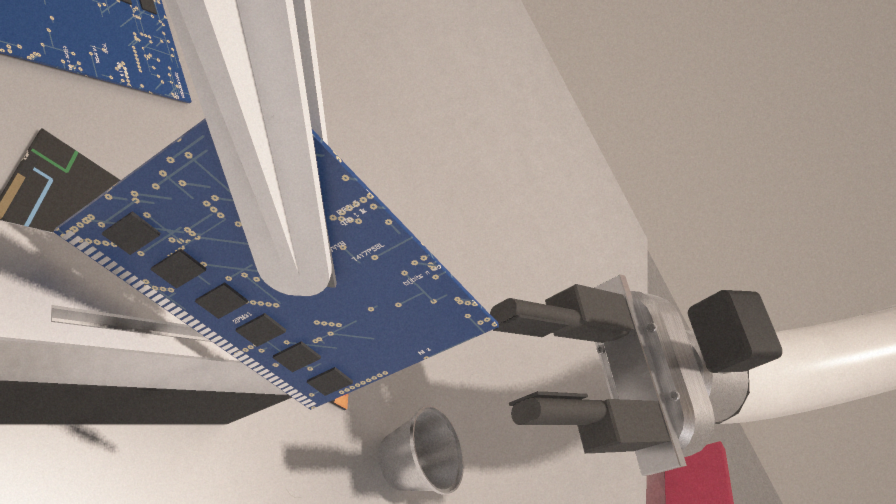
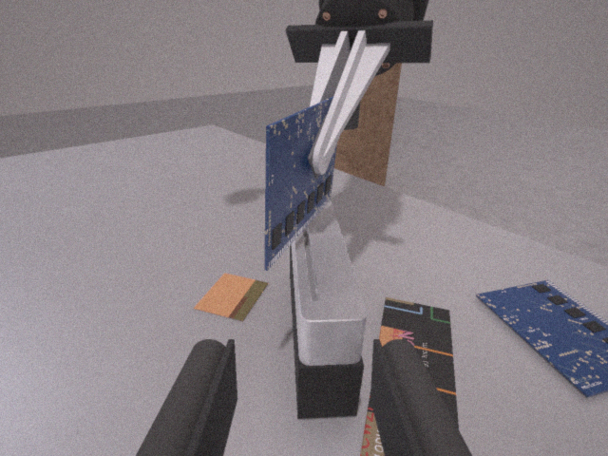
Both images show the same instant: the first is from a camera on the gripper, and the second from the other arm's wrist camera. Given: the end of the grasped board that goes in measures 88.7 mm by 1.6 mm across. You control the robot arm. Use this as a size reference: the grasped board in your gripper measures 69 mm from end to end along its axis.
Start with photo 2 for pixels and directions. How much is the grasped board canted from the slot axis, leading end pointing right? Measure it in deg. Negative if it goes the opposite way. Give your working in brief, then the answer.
Leading end at [303, 229]
50 mm back along its center line: [309, 144]
If it were straight, that would be at [305, 143]
The difference has a component of 4.4 px right
At about 1.97 px/mm, that's 4.4 / 1.97 = 2.2 mm
Its back end leans asin(2.2 / 50) = 3° that way, so its leading end points left
So: -3

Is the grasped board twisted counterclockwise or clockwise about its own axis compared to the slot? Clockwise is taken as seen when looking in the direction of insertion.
clockwise

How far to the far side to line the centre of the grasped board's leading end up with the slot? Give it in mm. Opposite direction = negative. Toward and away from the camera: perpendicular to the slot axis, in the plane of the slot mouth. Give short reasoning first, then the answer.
Photo 2: leading end at [303, 229], slot at [307, 247]
Photo 1: leading end at [199, 331], slot at [211, 335]
Let g be the gap along the axis, d the offset away from photo 2's camera, and s the offset to the right in photo 2
s ≈ -3.0 mm
In photo 2 it looks 10.2 mm out along the axis: 0.85 g + 0.53 d = 10.2
In photo 1 it looks -2.3 mm out along the axis: 0.69 g - 0.6 d + 0.39 s = -2.3
Solving: g = 6.3 mm, d = 9.1 mm
So: -9.1

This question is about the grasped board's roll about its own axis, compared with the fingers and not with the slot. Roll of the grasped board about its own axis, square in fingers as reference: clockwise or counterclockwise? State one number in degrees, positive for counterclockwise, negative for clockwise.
0

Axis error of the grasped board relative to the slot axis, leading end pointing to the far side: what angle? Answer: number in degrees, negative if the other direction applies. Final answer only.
2
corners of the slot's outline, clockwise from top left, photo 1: [56, 307], [316, 345], [318, 353], [56, 320]
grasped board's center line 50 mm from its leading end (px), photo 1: [337, 255]
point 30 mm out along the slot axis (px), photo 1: [285, 298]
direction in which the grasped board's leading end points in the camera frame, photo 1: [-0.82, 0.42, 0.39]
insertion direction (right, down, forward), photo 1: [-0.82, 0.39, 0.43]
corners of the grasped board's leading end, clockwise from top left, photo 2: [327, 201], [329, 201], [269, 268], [266, 267]
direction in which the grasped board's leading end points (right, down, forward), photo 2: [-0.07, 0.86, 0.51]
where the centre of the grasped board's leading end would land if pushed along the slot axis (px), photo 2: [302, 238]
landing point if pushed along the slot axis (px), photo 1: [184, 338]

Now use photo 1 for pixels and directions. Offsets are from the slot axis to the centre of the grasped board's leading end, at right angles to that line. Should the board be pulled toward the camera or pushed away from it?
pushed
